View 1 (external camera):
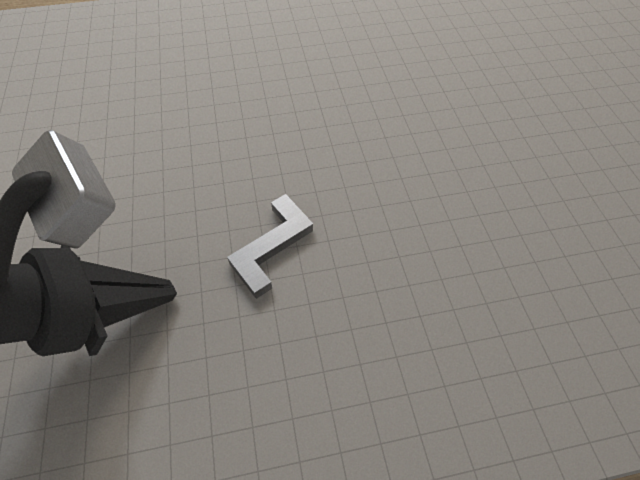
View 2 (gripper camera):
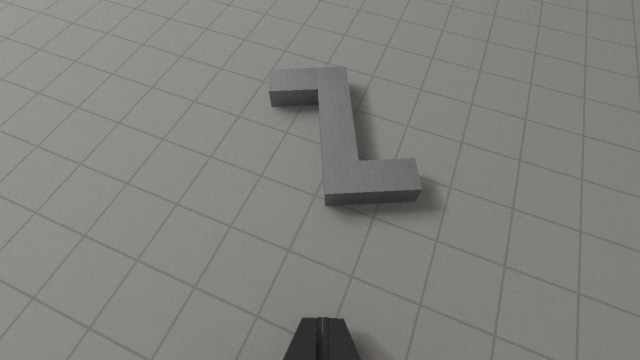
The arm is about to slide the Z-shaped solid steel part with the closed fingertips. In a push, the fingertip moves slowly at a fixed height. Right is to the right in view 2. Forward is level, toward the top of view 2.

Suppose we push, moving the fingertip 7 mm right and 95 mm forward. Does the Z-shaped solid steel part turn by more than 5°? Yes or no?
No

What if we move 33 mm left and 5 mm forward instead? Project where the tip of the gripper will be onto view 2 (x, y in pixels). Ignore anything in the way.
(237, 312)

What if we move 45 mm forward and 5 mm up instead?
(322, 213)
